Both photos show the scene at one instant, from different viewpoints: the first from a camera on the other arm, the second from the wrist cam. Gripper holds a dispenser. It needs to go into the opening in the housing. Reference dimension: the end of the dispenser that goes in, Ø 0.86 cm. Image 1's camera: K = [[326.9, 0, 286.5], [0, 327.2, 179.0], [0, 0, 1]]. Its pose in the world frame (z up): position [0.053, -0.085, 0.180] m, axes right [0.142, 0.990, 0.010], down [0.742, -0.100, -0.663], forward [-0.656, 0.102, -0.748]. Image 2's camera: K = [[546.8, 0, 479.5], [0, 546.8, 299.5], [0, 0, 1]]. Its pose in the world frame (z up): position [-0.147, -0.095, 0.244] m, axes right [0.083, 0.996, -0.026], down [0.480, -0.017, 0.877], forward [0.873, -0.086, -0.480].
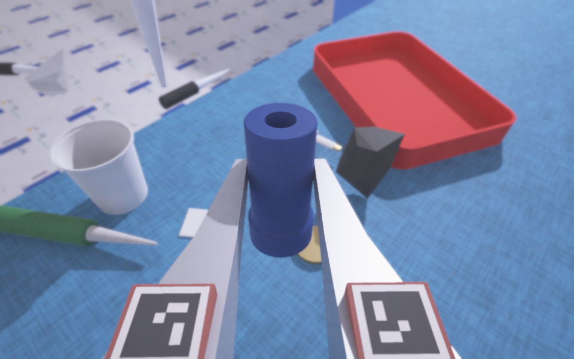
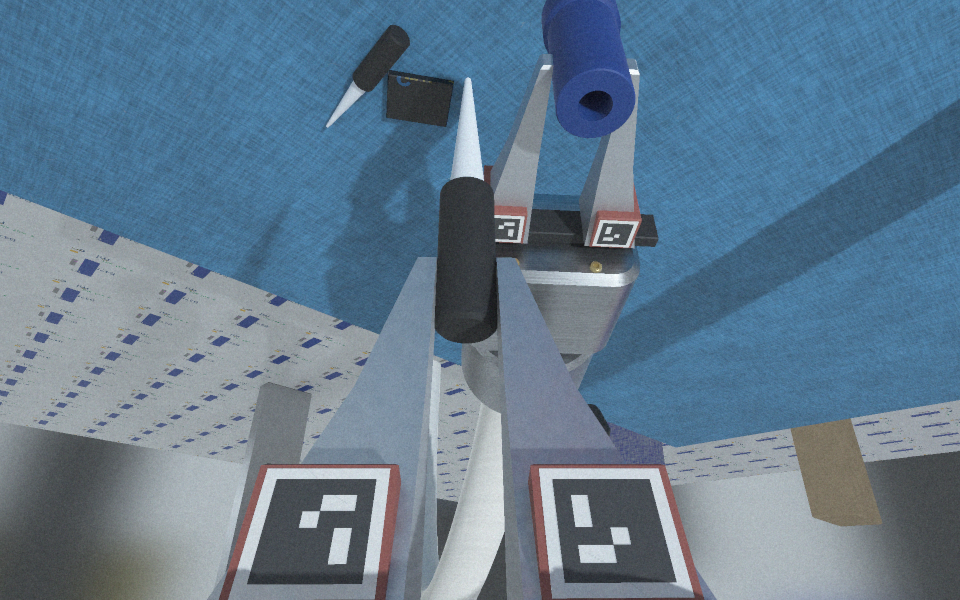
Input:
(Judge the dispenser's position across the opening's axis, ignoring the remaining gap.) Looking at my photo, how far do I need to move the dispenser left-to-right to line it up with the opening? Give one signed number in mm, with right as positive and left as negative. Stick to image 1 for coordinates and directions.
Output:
+35.3 mm
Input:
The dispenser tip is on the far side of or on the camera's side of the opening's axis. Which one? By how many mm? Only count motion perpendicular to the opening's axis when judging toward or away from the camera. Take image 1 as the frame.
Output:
far side, 17.2 mm
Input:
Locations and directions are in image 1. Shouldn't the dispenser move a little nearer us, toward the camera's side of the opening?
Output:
Yes
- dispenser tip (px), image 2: (467, 80)
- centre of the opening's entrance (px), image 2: (595, 106)
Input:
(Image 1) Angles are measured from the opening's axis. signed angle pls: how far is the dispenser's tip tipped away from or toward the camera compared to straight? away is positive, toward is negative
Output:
+6°
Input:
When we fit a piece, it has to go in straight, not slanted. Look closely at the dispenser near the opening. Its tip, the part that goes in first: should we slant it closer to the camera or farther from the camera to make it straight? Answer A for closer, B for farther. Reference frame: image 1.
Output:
A
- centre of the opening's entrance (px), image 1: (280, 119)
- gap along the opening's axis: 6.4 mm
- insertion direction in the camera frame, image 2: [0.02, -0.80, 0.60]
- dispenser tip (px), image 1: (164, 86)
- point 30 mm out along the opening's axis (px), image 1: (280, 17)
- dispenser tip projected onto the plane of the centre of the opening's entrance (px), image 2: (468, 67)
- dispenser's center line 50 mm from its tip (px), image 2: (466, 223)
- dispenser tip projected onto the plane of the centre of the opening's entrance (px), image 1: (168, 104)
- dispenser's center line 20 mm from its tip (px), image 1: (147, 22)
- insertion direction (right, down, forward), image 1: [-0.01, 0.76, 0.65]
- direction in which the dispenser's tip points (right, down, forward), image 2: [-0.01, -0.85, 0.52]
